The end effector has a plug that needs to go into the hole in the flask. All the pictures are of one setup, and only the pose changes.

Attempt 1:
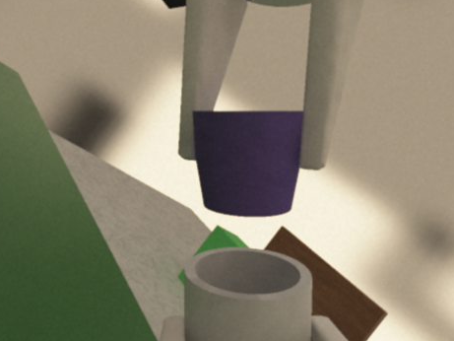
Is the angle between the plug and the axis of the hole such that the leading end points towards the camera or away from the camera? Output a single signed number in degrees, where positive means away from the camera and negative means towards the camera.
0
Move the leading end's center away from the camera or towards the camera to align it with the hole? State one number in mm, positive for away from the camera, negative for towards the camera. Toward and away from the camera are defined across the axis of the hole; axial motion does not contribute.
0.0

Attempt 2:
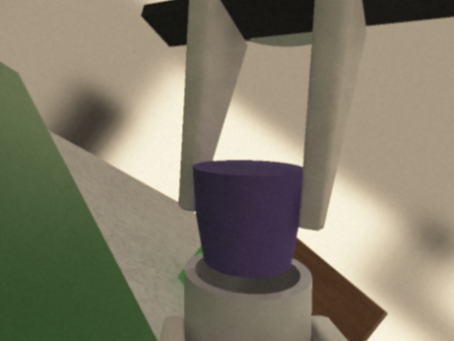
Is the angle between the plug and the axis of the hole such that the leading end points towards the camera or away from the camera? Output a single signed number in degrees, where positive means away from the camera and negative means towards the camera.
0
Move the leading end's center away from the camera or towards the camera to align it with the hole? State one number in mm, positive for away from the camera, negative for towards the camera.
0.0

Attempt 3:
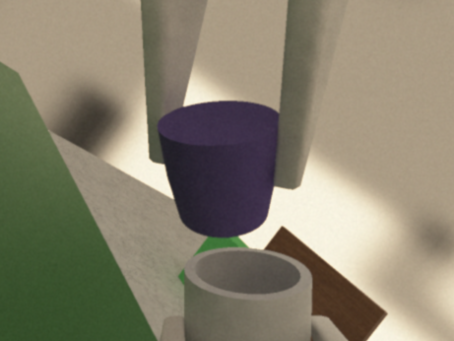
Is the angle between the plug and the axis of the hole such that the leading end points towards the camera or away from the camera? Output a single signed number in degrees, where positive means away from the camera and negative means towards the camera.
20
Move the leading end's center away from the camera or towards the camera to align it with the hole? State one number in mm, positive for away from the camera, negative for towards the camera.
3.3

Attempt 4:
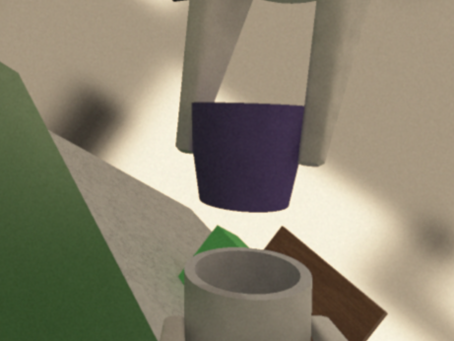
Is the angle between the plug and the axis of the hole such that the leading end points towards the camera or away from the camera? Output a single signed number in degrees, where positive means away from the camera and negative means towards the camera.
-1
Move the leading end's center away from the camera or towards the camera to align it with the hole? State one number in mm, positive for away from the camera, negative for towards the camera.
2.5

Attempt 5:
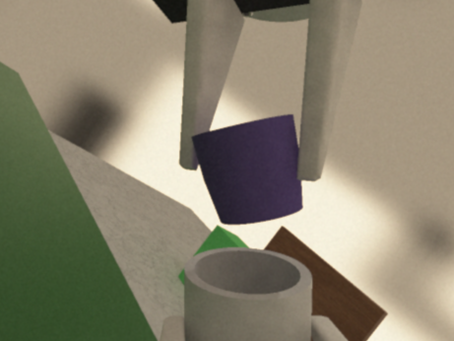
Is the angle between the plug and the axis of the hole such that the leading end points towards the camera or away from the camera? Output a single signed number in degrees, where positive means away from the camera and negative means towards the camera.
-5
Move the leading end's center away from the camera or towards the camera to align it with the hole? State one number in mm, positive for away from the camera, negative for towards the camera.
-5.9
